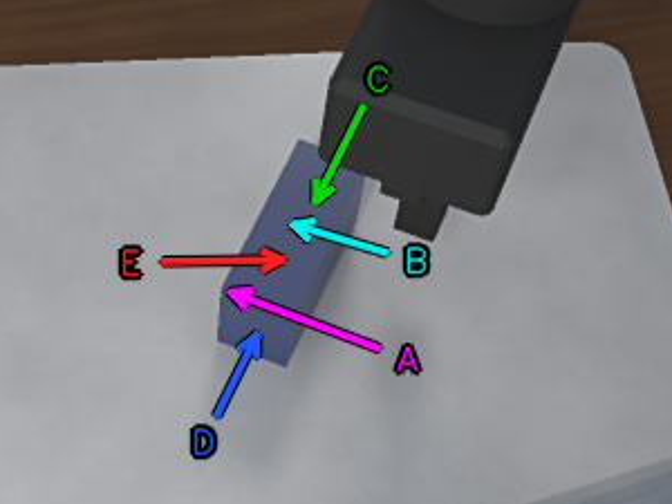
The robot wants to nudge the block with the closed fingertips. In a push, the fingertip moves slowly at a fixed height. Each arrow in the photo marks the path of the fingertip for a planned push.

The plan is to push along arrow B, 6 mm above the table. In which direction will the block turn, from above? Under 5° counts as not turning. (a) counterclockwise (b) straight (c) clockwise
a
